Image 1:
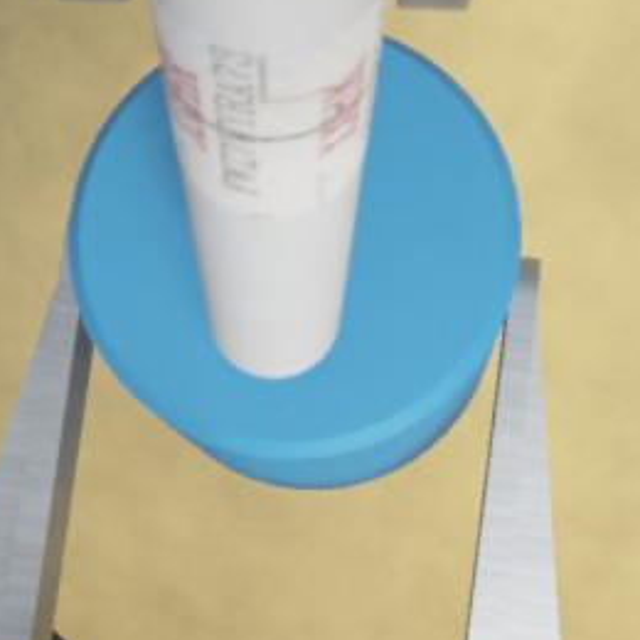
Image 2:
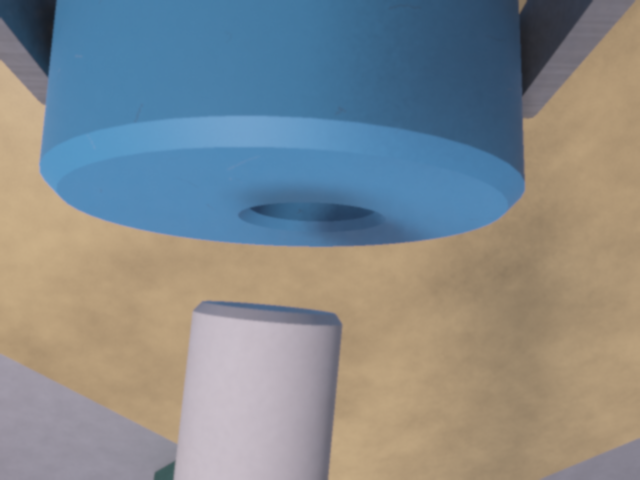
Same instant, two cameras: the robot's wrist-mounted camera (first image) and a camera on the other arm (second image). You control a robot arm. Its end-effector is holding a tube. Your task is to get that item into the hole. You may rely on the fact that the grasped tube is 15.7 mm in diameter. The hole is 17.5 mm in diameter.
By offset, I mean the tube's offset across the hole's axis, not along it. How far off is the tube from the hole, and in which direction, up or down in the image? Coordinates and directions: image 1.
17.3 mm down

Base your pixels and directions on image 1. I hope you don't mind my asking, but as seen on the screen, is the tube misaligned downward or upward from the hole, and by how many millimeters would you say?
Downward, 17.3 mm

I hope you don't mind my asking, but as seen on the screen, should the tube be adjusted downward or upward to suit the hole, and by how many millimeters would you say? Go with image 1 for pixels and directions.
Upward, 17.3 mm

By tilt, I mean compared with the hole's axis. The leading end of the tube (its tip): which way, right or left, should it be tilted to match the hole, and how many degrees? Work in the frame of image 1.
Right, 5°

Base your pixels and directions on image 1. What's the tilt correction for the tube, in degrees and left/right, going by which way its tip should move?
5° right

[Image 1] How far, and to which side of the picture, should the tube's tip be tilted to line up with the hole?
5° to the right

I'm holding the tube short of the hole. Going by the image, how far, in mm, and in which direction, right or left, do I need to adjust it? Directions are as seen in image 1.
2.0 mm, left

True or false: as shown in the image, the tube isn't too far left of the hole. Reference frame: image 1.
True

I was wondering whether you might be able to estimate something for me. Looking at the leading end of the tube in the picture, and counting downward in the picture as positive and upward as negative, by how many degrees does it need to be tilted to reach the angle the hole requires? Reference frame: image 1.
-4°
